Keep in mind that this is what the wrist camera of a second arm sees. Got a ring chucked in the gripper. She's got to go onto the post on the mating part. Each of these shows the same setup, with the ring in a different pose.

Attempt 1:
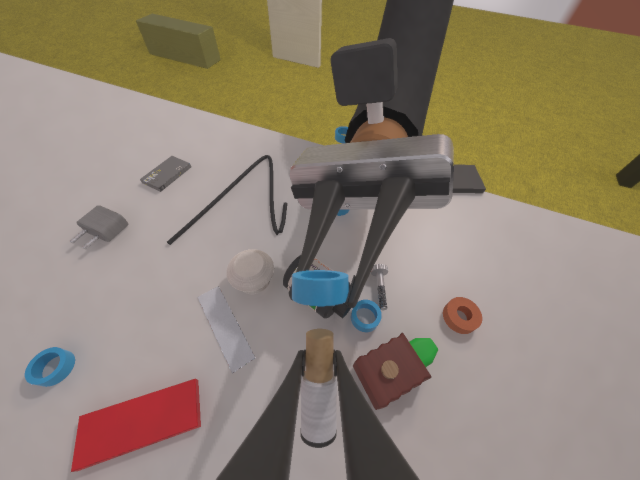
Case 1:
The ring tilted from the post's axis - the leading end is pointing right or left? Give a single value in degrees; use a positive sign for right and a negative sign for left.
0
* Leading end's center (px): [320, 298]
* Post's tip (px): [319, 333]

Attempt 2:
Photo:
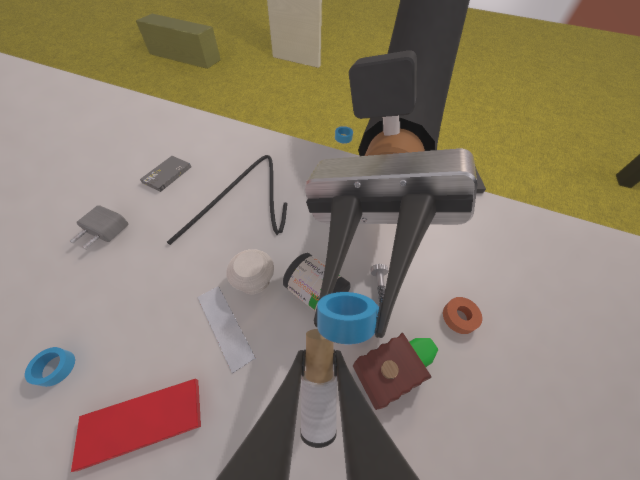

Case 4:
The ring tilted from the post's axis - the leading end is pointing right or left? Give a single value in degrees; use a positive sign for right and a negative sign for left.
0
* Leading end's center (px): [346, 327]
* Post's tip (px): [319, 333]

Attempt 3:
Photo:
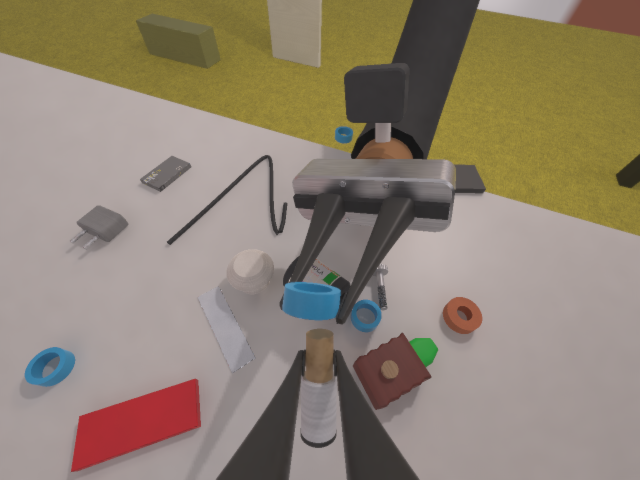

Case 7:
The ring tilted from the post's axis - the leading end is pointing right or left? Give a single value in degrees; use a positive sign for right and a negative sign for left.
-6
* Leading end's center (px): [310, 311]
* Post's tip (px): [319, 333]
